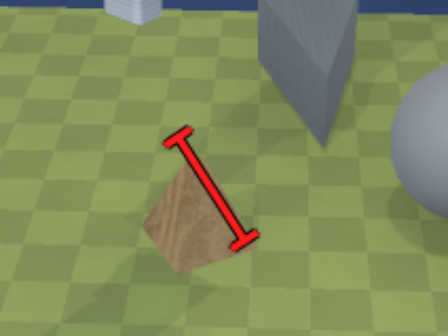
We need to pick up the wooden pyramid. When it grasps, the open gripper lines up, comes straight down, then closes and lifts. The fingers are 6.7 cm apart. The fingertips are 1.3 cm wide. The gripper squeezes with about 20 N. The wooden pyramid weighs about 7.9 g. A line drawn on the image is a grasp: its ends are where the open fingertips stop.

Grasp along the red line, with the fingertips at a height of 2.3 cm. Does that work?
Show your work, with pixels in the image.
Open fingertips: (178, 137) and (244, 240)
Way in: clear.
The fingers overlap it by 0.9 cm from their tips.
Width at the pads: 1.3 cm
Once gripped, the pads press on it about 25° from head-on.
Weight: about 7.9 g
Center of mass: (198, 215), 0.2 cm horizontally from the middle of where it's gripped
The pads can hold that.
Answer: Yes
